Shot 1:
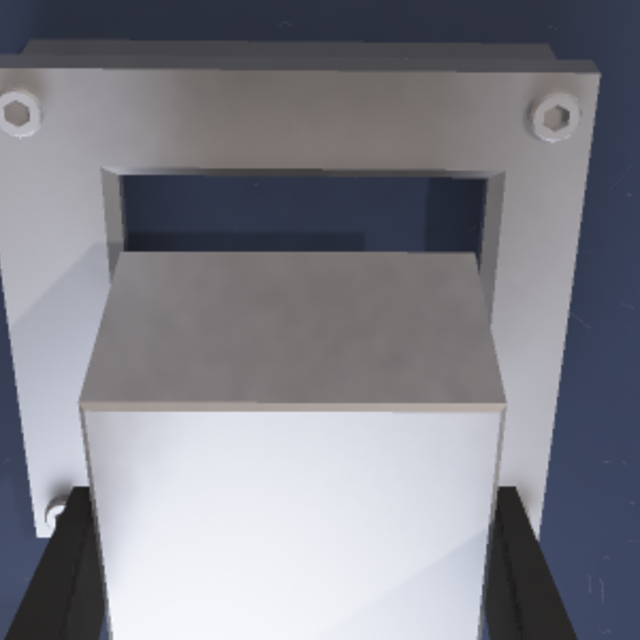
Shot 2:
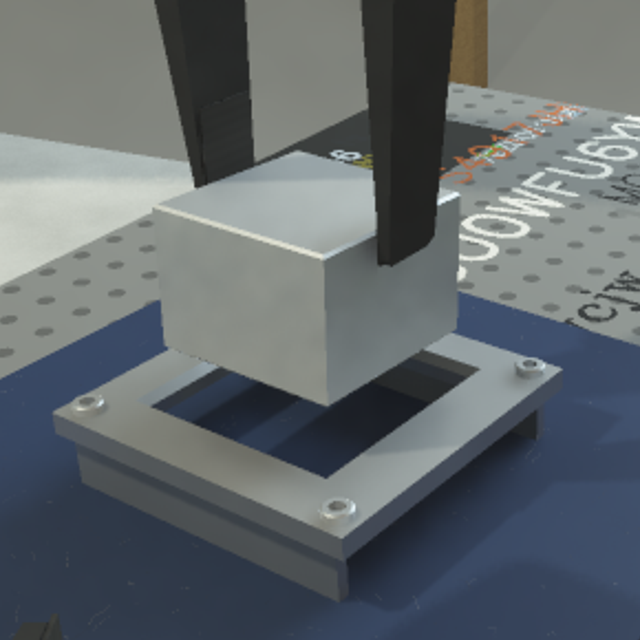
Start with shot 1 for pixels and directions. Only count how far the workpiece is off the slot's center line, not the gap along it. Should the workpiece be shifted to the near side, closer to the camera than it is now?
Yes
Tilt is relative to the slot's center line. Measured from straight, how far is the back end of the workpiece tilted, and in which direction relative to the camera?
3°, away from the camera
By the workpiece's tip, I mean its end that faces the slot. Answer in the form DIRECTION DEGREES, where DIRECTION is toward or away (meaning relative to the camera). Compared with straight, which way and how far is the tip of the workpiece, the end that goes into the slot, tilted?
toward 3
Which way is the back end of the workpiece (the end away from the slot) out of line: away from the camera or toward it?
Away from the camera
